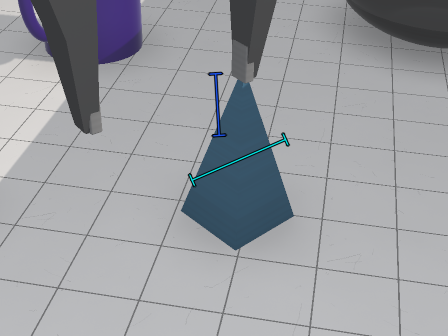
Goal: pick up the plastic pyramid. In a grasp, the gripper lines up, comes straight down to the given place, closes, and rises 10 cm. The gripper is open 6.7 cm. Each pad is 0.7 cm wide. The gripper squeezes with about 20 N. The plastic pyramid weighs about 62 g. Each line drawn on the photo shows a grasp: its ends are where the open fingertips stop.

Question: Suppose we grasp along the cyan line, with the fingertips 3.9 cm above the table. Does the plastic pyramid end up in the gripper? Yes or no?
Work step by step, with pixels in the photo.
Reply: Open fingertips: [192, 180] and [285, 139]
Way in: clear.
The fingers overlap it by 5.2 cm from their tips.
Width at the pads: 2.7 cm
Once gripped, the pads press on it about 15° from head-on.
Weight: about 62 g
Center of mass: [238, 180], 0.1 cm horizontally from the middle of where it's gripped
The pads can hold that.
Answer: Yes
